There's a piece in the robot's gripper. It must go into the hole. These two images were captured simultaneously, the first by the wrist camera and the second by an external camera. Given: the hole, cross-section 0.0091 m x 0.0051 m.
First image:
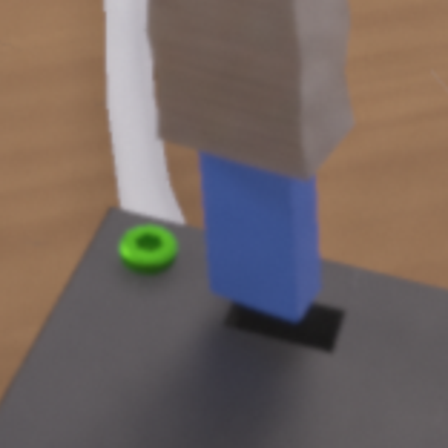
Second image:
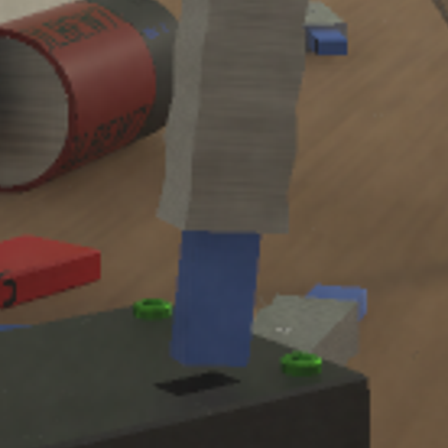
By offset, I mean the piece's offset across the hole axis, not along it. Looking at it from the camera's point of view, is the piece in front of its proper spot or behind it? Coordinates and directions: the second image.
behind

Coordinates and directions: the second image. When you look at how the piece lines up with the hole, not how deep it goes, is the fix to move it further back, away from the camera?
No

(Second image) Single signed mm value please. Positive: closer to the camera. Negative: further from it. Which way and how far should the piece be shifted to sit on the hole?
1.1

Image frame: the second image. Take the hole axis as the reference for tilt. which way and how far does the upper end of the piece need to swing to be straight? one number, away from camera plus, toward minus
-4°

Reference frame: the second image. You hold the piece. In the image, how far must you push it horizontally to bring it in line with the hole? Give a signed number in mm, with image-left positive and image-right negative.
+1.4 mm

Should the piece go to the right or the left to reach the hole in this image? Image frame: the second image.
The left

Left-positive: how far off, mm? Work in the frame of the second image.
-1.4 mm

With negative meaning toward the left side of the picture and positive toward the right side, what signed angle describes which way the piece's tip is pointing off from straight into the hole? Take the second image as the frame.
-6°
